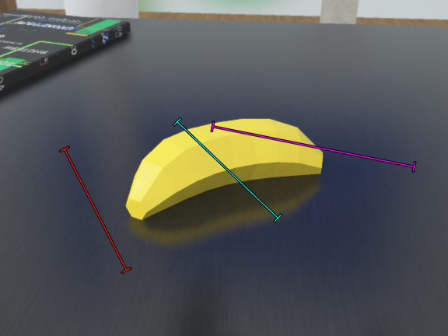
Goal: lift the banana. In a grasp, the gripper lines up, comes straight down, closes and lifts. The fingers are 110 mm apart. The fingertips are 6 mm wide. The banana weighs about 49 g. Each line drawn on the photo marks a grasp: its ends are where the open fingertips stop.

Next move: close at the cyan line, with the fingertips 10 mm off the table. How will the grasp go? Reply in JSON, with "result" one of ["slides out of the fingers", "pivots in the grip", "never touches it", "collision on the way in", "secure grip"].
{"result": "secure grip"}
